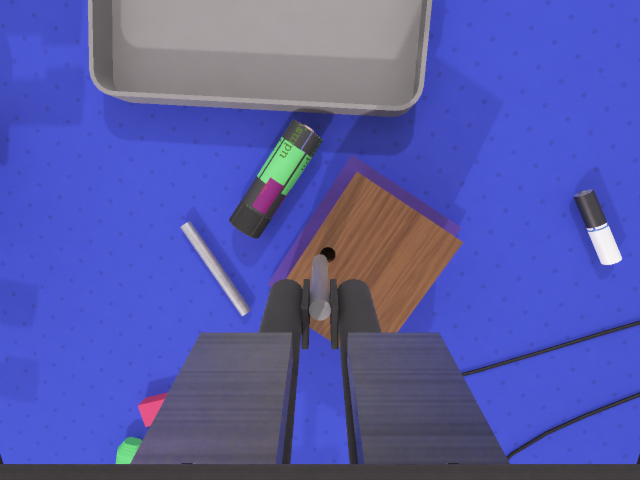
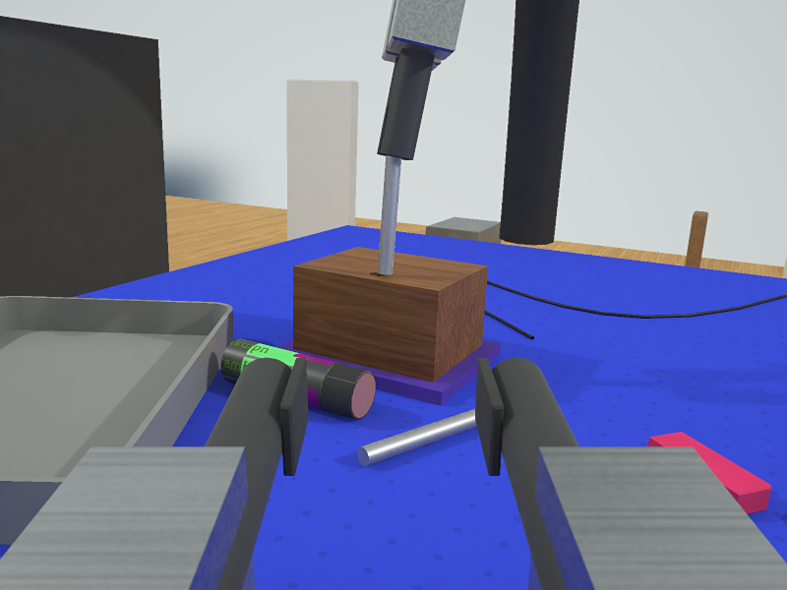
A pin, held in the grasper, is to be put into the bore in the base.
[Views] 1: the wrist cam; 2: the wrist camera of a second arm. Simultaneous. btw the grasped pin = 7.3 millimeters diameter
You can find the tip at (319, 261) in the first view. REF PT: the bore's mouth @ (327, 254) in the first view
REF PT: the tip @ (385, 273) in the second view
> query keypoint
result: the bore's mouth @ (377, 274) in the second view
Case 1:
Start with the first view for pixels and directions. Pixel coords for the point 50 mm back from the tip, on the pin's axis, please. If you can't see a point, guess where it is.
(319, 293)
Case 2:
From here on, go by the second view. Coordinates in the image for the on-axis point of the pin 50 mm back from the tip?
(393, 166)
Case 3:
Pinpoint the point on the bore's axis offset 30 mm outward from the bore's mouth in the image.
(380, 211)
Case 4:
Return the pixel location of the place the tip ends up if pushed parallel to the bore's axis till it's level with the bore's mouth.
(384, 276)
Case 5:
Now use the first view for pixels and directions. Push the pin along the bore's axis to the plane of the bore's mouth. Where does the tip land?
(320, 260)
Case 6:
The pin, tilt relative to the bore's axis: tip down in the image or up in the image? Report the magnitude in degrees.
Up, 2 deg
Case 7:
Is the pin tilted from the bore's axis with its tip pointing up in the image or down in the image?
Up
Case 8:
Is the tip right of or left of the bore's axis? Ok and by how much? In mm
Left, 3.8 mm
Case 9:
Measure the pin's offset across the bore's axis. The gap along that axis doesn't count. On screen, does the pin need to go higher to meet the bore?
Yes
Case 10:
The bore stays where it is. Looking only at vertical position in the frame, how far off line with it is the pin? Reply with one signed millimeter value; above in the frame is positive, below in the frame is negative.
-3.1 mm
